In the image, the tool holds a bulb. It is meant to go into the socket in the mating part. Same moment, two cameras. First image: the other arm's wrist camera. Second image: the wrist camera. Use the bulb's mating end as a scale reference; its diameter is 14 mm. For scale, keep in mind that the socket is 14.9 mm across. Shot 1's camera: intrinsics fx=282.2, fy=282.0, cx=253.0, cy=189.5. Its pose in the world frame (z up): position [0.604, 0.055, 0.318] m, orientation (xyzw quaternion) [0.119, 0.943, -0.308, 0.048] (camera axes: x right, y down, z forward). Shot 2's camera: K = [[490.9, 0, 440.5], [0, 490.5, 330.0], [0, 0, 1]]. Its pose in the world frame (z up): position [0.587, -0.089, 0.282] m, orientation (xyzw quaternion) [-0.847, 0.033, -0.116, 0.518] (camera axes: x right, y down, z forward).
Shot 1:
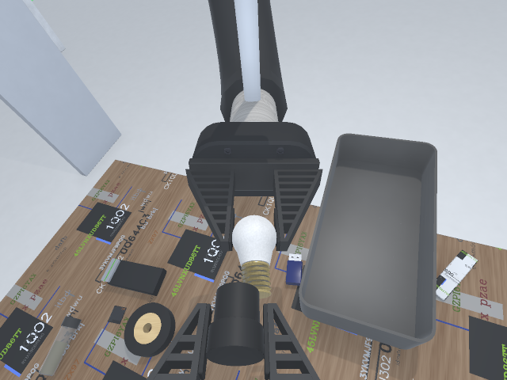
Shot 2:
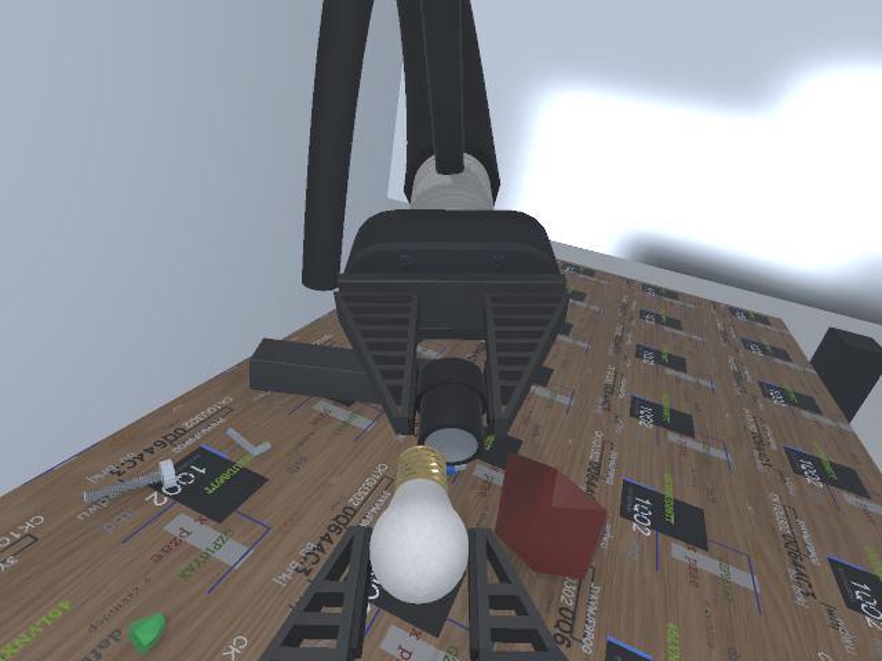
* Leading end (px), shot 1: (256, 295)
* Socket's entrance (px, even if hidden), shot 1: (237, 293)
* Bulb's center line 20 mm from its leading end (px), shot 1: (254, 253)
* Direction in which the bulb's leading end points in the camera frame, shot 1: [0.03, 0.82, -0.57]
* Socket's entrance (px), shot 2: (451, 445)
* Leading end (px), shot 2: (422, 463)
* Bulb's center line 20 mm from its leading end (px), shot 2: (420, 517)
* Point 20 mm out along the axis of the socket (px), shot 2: (450, 510)
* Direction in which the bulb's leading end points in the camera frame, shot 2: [-0.01, -0.43, 0.90]
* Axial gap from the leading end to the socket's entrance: 2 mm
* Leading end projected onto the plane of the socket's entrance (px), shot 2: (422, 457)
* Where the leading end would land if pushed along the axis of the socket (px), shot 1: (256, 299)
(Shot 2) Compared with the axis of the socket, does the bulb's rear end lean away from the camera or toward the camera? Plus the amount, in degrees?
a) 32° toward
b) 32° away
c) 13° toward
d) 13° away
c
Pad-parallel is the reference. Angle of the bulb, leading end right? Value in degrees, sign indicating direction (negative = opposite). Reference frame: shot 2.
-2
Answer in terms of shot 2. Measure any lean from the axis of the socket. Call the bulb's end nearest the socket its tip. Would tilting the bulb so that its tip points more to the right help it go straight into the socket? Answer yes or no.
yes
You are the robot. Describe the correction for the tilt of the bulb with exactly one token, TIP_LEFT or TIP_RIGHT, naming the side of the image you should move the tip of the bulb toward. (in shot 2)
TIP_RIGHT
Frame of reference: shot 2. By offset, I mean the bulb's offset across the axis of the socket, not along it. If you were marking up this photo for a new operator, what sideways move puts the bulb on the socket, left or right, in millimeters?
Right, 8 mm
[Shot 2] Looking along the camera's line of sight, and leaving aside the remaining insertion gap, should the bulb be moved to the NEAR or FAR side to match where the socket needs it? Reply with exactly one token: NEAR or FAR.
NEAR
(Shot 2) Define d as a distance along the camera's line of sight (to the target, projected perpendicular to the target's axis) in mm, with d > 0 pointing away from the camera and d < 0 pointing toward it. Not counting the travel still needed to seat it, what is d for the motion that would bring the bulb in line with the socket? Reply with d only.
-6
